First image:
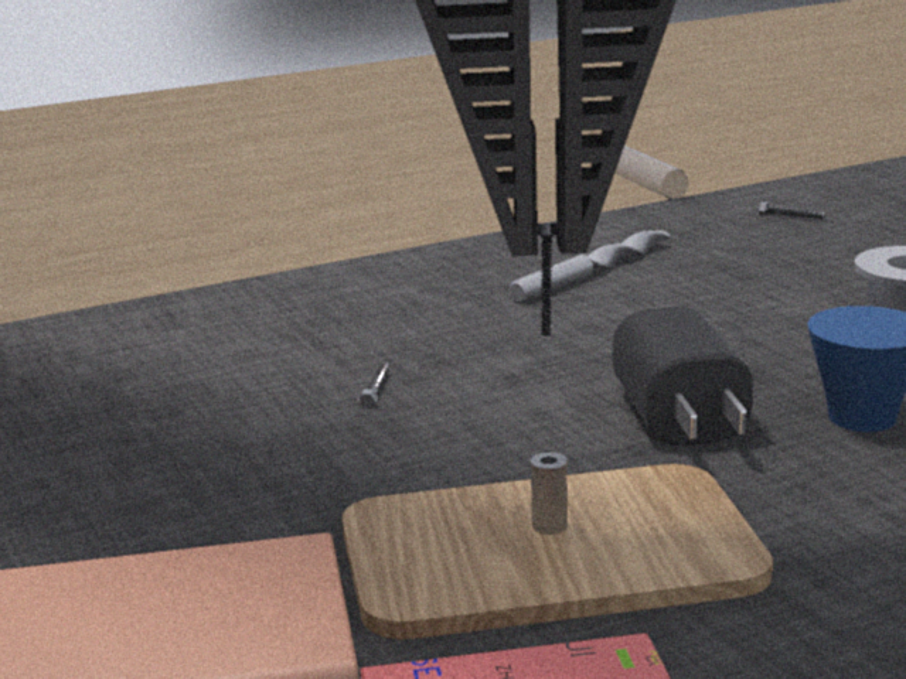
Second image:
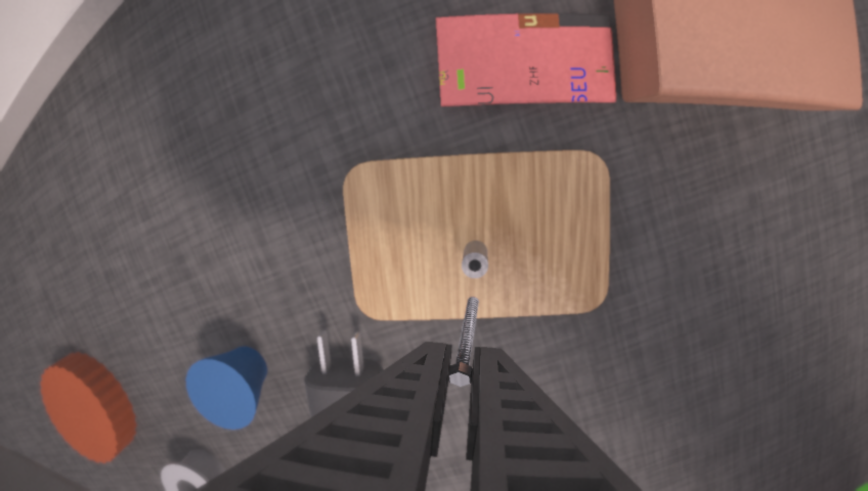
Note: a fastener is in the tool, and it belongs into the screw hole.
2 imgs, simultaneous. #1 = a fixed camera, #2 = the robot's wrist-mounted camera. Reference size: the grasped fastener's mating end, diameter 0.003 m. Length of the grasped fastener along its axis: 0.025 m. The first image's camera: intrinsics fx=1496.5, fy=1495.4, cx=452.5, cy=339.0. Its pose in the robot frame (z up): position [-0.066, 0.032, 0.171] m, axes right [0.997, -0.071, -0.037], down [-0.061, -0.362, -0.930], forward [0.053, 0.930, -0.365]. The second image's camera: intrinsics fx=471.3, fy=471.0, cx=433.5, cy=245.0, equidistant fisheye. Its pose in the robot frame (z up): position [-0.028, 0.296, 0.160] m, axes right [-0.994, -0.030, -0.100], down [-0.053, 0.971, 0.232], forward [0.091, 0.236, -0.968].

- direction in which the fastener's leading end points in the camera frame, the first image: [-0.01, 1.00, 0.00]
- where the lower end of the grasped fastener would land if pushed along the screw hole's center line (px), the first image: (547, 459)
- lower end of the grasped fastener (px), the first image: (546, 337)
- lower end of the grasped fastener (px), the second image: (473, 300)
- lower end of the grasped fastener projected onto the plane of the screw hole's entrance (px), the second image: (475, 267)
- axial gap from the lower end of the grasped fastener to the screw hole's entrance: 2.96 cm
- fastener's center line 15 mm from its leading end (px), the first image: (546, 269)
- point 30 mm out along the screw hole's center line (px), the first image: (547, 336)
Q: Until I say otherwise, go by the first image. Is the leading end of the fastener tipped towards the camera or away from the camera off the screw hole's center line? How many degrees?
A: 22° towards
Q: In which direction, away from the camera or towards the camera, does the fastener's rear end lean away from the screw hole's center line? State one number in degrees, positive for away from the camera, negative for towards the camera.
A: 22
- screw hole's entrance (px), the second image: (474, 265)
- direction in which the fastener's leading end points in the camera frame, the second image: [0.17, -0.57, 0.81]
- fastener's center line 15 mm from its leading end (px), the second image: (465, 344)
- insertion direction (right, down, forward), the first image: [0.04, 0.93, 0.36]
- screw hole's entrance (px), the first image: (548, 460)
